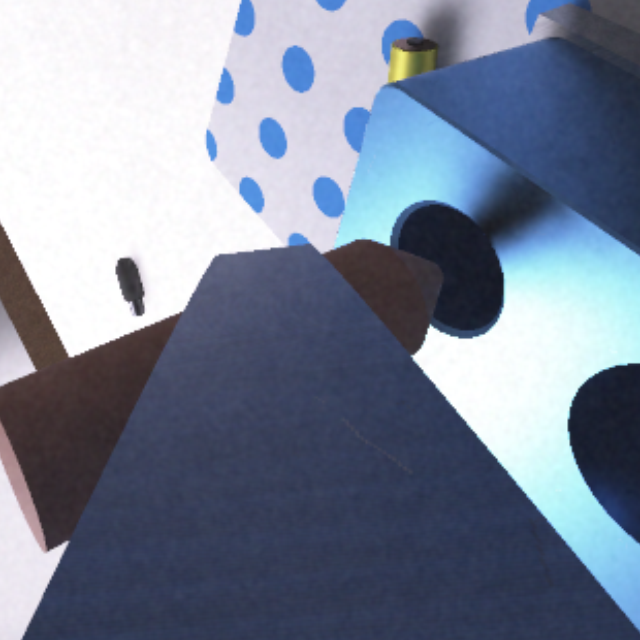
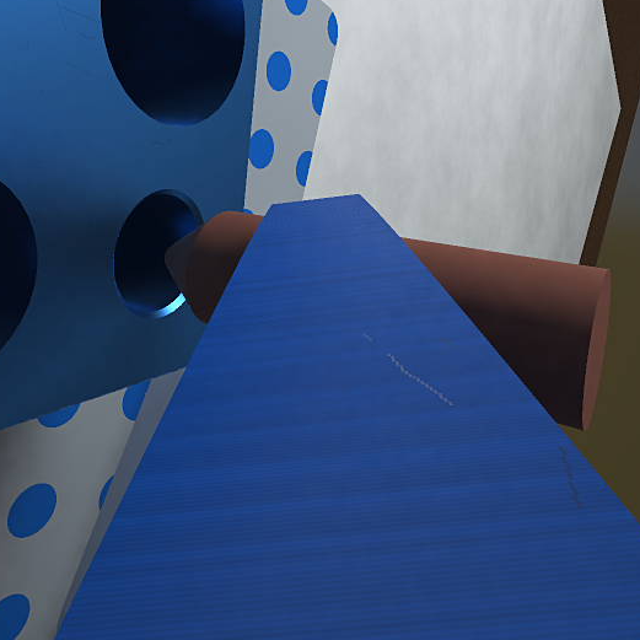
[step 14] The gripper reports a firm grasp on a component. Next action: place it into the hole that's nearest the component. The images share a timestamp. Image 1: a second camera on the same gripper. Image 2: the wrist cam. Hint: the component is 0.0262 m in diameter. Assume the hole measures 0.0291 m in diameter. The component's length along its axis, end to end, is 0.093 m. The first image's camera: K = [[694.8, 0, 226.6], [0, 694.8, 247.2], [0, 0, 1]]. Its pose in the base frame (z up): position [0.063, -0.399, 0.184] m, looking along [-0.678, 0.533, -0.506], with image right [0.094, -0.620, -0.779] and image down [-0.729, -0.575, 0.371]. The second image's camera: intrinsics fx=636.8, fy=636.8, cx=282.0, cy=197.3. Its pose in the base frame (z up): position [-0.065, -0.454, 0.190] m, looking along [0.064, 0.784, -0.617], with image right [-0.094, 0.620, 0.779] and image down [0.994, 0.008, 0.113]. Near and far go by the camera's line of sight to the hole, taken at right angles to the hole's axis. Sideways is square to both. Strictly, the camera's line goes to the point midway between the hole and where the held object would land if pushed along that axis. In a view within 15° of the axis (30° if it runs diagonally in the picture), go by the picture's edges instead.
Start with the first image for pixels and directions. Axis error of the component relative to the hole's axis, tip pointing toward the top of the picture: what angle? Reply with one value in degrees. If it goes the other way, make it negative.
-0.1
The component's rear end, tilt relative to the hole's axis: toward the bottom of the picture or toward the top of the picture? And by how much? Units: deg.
0.1 degrees up
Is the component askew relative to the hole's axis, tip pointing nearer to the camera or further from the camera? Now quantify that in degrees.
0.2 degrees nearer
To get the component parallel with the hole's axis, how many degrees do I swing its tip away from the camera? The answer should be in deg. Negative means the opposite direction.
+0.2
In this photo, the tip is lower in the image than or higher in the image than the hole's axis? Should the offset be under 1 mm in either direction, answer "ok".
ok
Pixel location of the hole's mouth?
(442, 270)
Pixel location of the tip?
(432, 273)
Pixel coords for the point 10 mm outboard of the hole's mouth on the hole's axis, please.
(409, 286)
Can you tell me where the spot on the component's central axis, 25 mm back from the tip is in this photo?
(344, 315)
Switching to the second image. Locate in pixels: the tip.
(172, 256)
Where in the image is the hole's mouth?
(163, 253)
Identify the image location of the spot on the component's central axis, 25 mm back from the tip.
(257, 275)
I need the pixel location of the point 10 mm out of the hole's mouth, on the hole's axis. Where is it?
(194, 260)
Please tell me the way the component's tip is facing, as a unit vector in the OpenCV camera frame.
[-0.84, -0.11, 0.54]
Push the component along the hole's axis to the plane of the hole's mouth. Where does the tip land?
(163, 254)
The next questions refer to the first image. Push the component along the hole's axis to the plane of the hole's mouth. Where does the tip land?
(442, 269)
